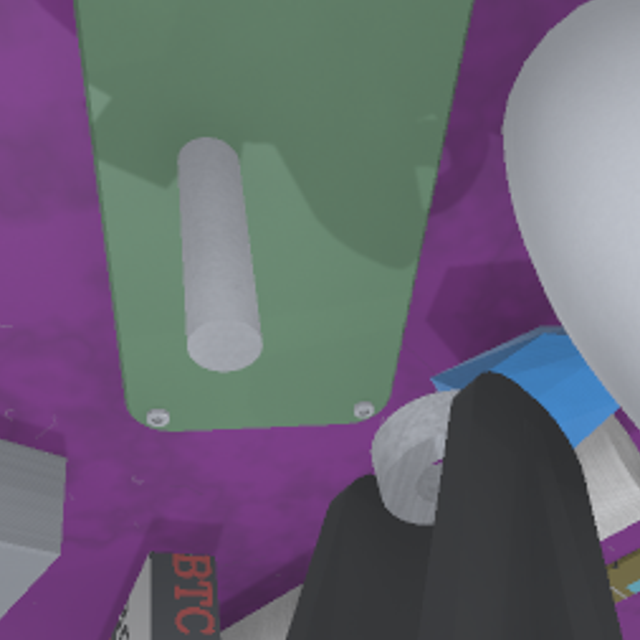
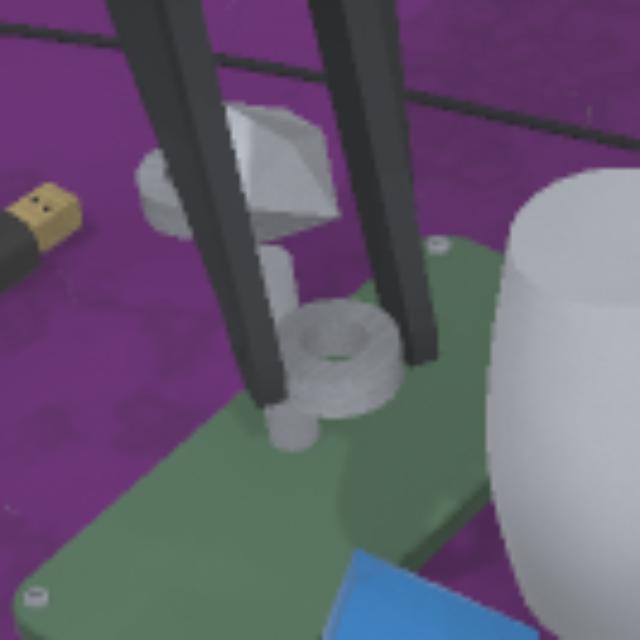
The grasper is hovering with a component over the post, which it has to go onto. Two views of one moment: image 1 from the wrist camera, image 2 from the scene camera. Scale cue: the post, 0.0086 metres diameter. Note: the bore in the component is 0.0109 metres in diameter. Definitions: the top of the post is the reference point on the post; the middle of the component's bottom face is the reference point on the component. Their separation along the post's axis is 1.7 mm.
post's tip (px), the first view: (225, 346)
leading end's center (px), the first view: (441, 439)
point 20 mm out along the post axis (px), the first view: (237, 480)
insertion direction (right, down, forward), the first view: [-0.24, -0.76, 0.60]
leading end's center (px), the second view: (338, 377)
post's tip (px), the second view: (264, 261)
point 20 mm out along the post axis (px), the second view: (247, 163)
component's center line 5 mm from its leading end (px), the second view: (335, 352)
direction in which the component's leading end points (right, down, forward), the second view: [-0.03, 0.68, 0.73]
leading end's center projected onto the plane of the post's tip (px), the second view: (339, 385)
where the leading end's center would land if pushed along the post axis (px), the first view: (438, 430)
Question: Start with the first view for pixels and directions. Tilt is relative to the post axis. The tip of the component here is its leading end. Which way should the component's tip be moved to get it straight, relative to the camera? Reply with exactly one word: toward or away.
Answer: toward
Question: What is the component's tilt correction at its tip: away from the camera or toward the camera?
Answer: The tip needs 2° toward the camera.
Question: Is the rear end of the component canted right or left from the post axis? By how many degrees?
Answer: 2° right
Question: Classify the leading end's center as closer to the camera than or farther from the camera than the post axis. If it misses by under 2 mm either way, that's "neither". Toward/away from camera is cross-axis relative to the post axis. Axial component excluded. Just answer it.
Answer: farther
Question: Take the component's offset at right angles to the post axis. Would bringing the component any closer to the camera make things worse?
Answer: No
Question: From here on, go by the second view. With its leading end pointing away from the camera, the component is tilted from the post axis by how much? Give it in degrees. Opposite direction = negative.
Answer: -1
